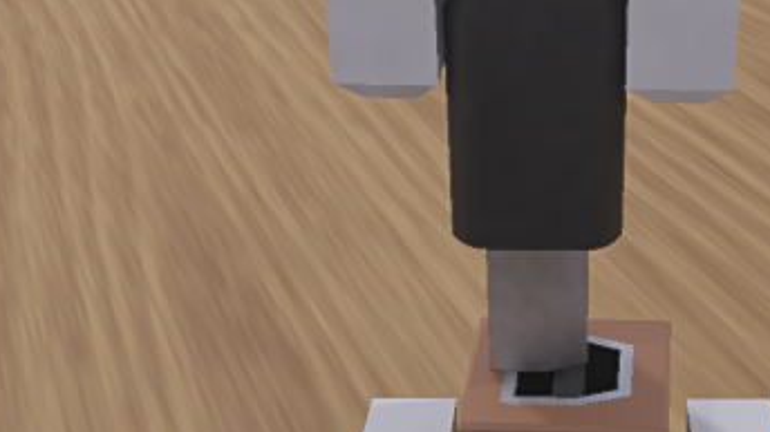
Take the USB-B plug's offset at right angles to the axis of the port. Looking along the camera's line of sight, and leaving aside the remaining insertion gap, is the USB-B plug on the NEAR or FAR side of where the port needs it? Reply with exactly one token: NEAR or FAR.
FAR
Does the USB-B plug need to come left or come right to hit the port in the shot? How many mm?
Right, 2.2 mm
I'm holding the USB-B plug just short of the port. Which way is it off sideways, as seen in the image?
Left.
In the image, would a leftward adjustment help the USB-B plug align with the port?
No
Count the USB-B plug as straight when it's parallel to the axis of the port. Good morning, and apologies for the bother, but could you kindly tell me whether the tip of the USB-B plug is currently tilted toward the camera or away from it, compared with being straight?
Away
